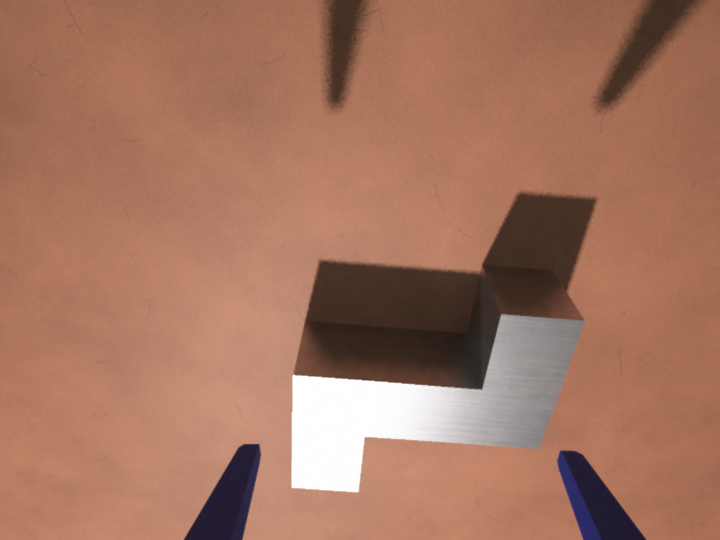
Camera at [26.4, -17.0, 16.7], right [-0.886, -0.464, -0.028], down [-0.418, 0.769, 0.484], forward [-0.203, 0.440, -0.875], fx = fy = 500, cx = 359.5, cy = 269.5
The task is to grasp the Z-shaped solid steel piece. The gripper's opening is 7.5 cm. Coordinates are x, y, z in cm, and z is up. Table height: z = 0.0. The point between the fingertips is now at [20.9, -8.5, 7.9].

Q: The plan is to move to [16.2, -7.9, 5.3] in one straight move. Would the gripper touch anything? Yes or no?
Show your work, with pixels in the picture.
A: Path of the gripper's tip: [408, 452] to [520, 451]
Height above the table: 7.9 cm to 5.3 cm
Nothing is in the way.
Answer: No

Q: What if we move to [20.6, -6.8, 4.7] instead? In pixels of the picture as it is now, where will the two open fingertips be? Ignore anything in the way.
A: [267, 406] and [499, 410]
